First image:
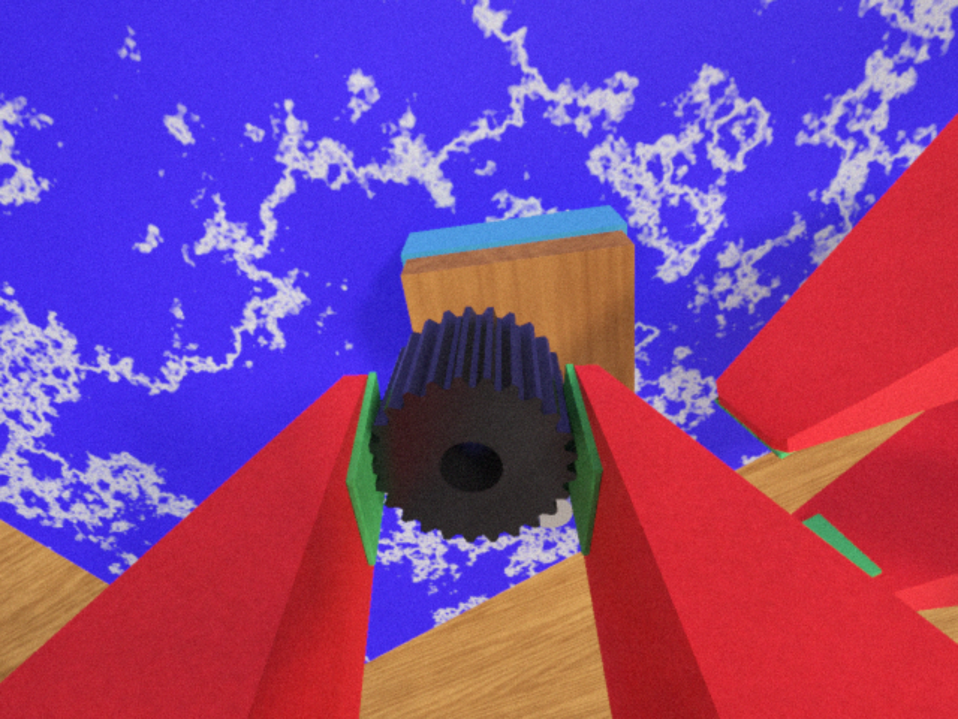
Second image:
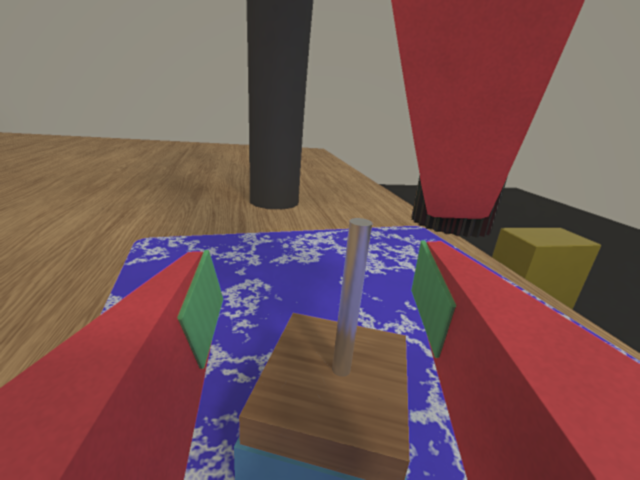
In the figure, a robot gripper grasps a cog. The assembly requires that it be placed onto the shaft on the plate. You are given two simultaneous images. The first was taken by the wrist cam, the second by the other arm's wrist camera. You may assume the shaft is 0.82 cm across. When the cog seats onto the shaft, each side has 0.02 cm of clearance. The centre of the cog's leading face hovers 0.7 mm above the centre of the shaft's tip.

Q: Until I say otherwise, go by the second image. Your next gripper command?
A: Swing the cog's back end 2.2° towards the camera, pivoting on its leading end. Shift the cog 30.7 mm left and 12.4 mm towards the camera. Then slide it straight on.
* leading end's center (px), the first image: x=478, y=383
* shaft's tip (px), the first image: x=551, y=512
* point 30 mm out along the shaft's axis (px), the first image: x=575, y=664
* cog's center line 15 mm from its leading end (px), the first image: x=473, y=438
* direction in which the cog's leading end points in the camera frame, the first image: [0.04, -0.48, 0.88]
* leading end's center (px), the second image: x=449, y=224
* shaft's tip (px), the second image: x=361, y=221
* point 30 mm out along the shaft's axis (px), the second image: x=372, y=133
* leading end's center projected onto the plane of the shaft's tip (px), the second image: x=449, y=225
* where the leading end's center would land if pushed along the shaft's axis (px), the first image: x=478, y=381
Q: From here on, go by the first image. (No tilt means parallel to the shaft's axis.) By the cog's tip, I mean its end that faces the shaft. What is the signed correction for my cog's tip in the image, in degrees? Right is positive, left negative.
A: -2.2°
